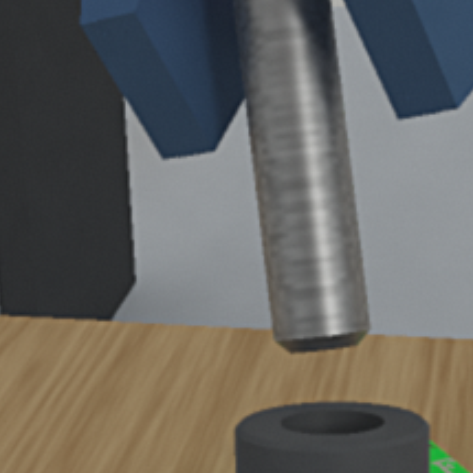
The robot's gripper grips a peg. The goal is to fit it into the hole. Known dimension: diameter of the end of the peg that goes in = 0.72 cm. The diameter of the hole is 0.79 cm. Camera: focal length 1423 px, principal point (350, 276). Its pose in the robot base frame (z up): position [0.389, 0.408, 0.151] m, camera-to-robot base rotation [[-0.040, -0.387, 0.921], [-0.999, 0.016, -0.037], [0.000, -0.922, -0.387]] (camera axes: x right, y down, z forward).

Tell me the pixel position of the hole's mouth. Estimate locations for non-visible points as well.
(332, 422)

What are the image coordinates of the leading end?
(324, 349)

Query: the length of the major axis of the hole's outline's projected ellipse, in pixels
105

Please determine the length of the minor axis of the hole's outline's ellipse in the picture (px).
25

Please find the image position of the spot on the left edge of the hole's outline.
(279, 422)

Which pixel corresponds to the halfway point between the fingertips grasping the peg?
(267, 66)

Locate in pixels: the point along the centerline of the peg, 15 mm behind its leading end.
(299, 147)

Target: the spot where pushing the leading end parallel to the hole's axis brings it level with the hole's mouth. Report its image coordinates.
(325, 426)

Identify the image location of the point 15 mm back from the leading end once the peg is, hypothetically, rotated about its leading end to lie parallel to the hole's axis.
(321, 145)

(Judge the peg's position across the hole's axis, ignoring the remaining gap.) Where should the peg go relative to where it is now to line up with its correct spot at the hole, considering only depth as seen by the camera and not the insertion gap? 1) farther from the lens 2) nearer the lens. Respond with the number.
1

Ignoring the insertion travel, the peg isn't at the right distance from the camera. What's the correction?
Move it farther from the camera.

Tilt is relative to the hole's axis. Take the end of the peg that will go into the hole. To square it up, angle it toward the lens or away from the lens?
Away from the lens

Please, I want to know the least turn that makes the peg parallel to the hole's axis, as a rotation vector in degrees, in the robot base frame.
[6, -9, -2]

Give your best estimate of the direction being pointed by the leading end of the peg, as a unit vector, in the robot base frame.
[-0.40, -0.10, -0.91]

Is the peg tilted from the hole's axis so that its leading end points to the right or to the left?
Right

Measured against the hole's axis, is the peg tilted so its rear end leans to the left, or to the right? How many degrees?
6 degrees left

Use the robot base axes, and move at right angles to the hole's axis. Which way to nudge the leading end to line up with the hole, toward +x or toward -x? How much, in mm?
1 mm +x
